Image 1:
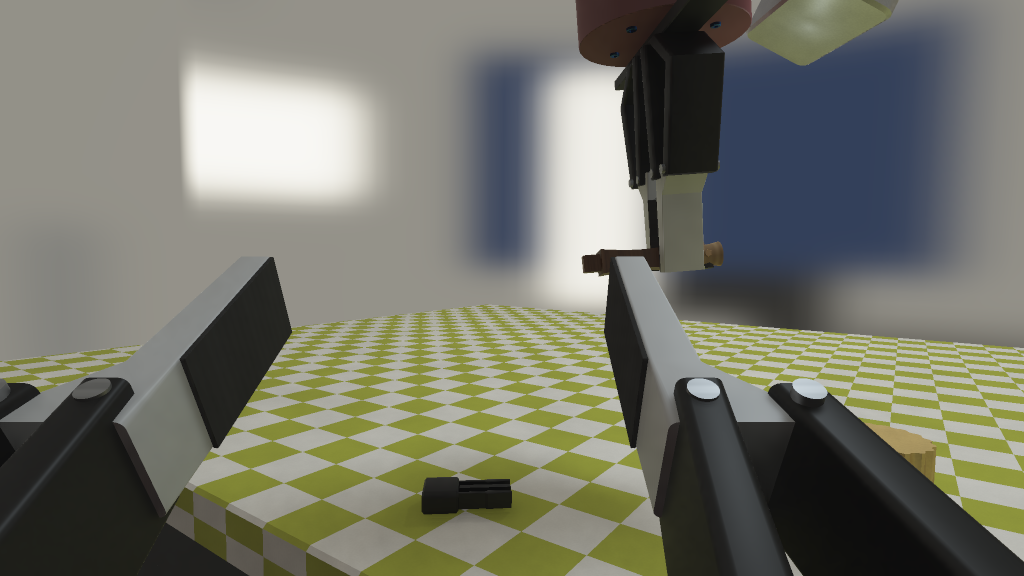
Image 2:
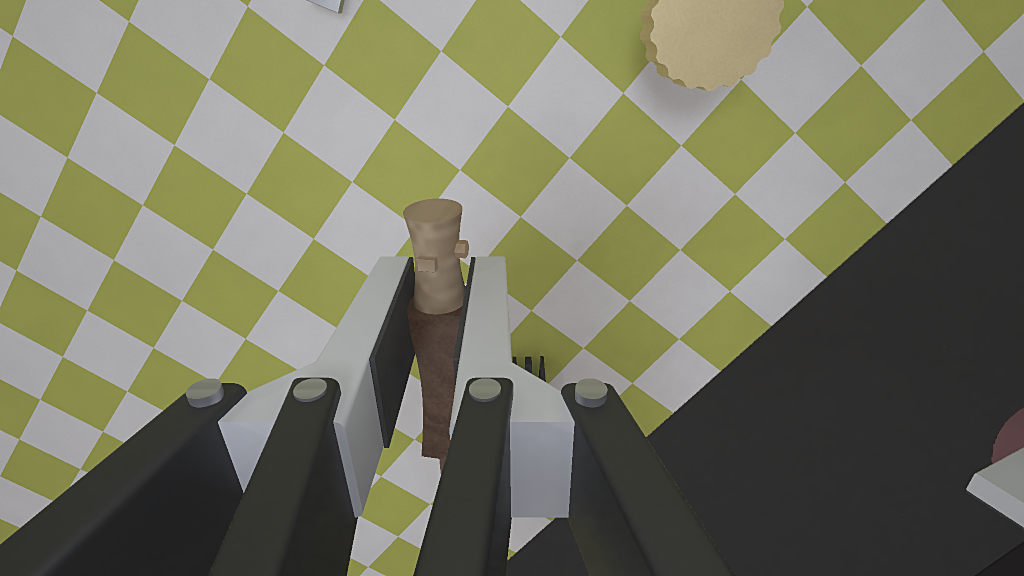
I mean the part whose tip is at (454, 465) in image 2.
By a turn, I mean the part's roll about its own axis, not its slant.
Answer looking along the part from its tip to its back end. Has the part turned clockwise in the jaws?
No
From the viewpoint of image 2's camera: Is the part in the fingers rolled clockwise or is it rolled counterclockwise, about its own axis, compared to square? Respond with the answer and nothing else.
Clockwise
